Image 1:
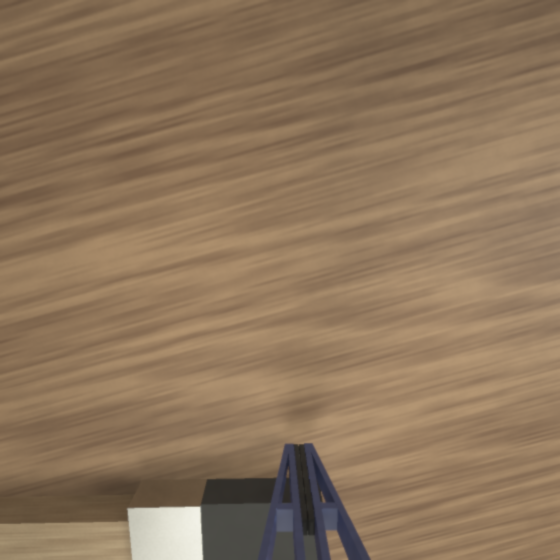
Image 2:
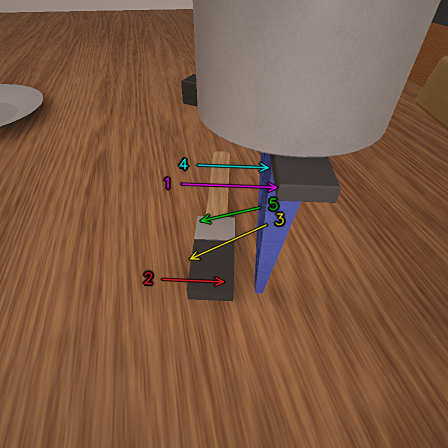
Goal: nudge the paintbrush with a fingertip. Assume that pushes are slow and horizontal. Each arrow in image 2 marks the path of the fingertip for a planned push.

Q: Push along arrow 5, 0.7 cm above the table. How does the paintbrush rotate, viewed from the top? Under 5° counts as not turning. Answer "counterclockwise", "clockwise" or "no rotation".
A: no rotation
